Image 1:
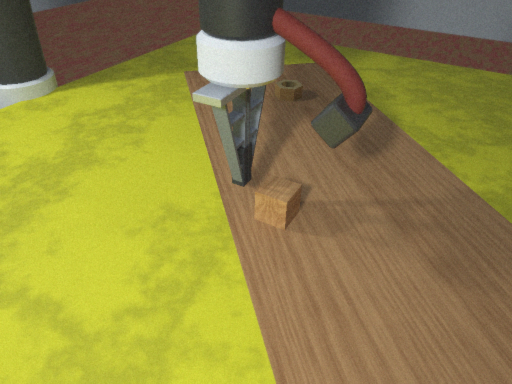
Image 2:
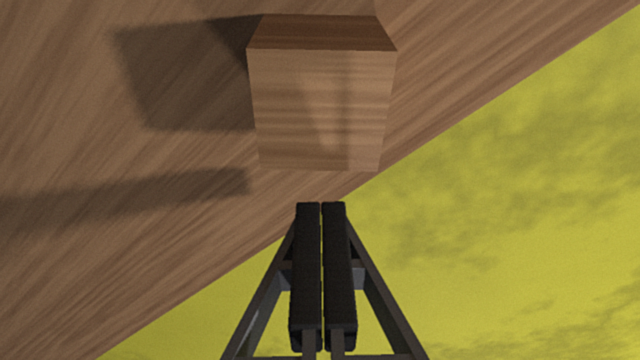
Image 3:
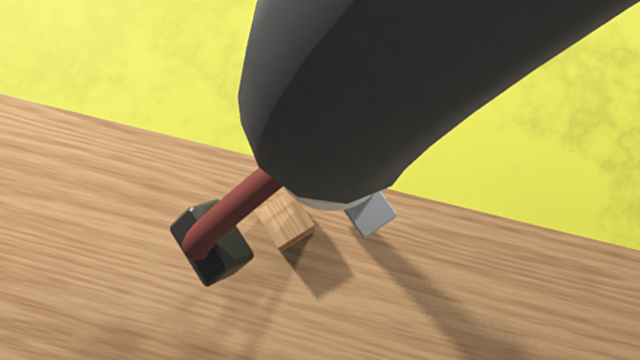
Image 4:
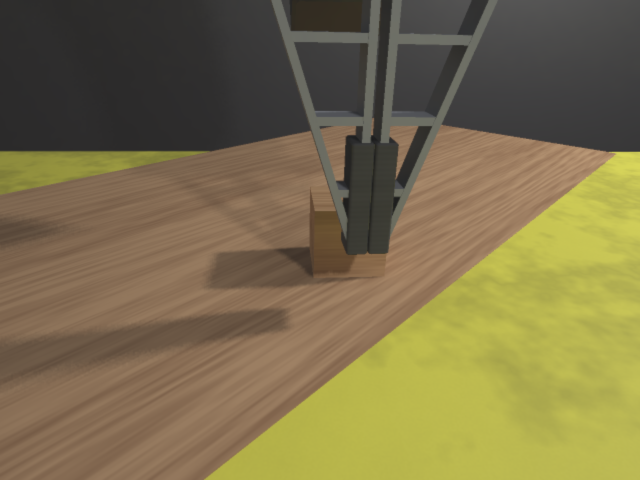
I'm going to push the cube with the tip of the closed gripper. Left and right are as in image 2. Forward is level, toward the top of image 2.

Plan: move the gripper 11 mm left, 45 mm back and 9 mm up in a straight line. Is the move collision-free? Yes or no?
Yes
